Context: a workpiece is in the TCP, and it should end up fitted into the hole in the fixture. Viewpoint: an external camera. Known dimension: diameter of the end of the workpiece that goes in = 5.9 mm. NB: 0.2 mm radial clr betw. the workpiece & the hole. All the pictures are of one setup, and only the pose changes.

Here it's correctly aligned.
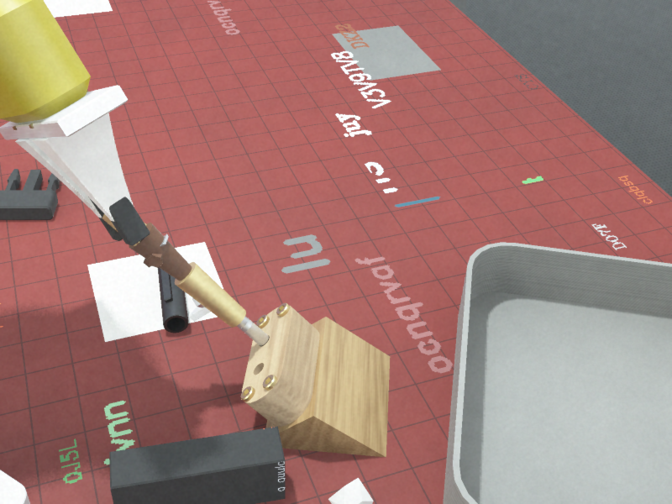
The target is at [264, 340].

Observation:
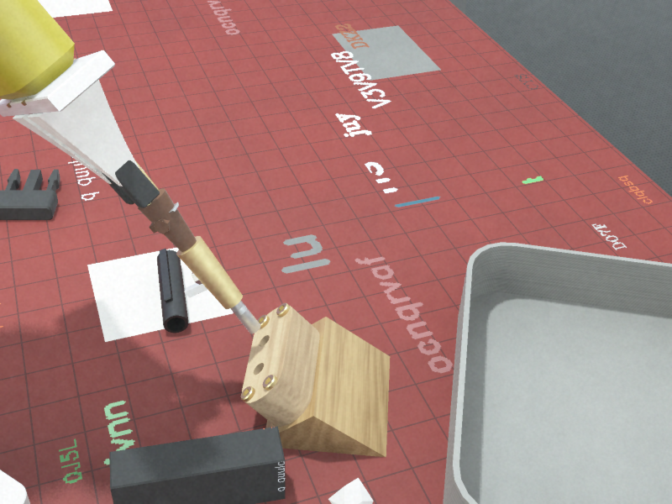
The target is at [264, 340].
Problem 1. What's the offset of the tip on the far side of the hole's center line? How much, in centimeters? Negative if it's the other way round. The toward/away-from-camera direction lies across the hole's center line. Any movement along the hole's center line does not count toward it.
-0.25
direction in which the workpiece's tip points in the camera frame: [0.53, 0.75, 0.40]

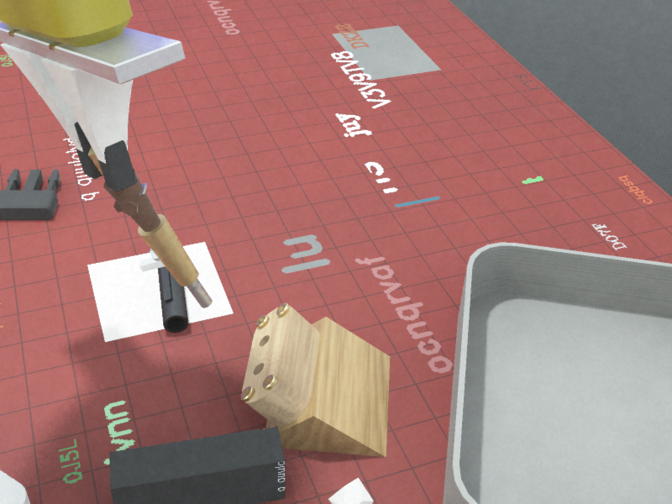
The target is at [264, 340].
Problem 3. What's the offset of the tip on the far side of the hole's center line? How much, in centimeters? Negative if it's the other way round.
+0.96
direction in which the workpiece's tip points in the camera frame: [0.35, 0.68, 0.64]

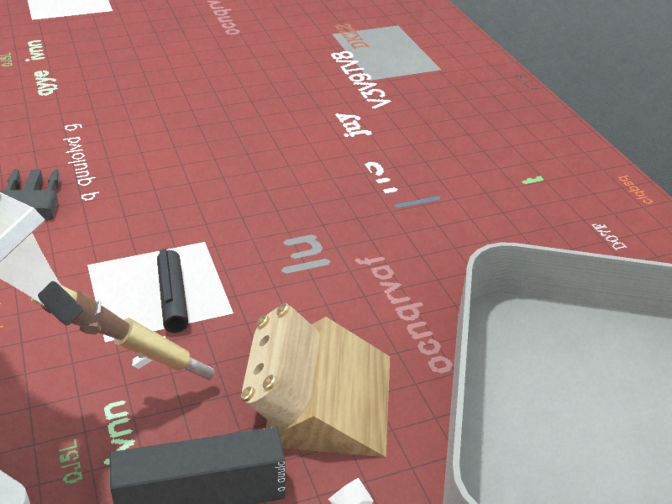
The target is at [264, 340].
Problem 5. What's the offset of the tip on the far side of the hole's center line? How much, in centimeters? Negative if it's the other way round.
+1.33
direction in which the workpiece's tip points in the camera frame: [0.65, 0.46, 0.61]

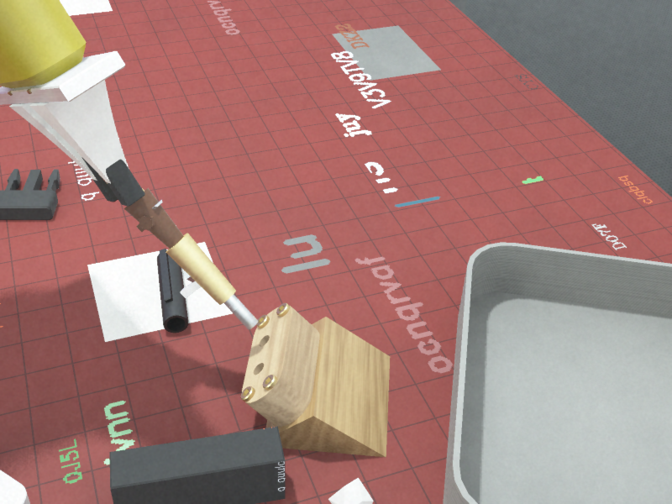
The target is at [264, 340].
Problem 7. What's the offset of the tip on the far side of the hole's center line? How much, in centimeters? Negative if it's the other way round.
-0.30
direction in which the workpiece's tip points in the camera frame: [0.64, 0.74, 0.20]

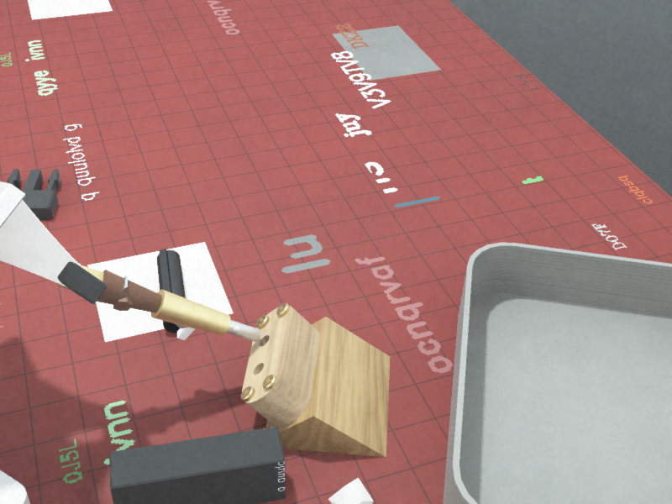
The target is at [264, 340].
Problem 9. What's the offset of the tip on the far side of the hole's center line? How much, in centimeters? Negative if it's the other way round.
+0.18
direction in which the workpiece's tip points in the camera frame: [0.80, 0.32, 0.50]

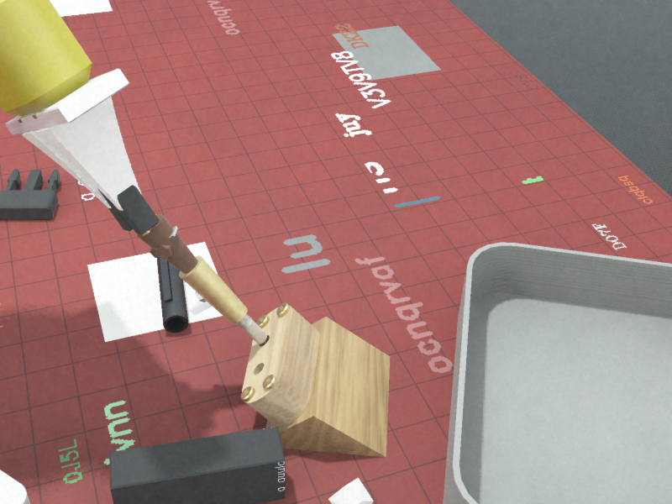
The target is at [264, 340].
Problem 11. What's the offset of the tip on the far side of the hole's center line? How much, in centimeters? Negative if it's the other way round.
0.00
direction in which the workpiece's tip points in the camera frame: [0.57, 0.67, 0.48]

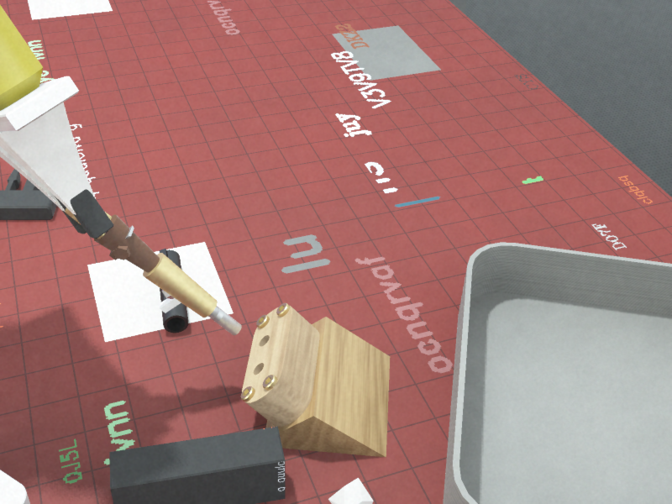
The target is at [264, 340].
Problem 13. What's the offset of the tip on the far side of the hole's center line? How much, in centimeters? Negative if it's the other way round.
+0.17
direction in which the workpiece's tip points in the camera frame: [0.66, 0.59, 0.47]
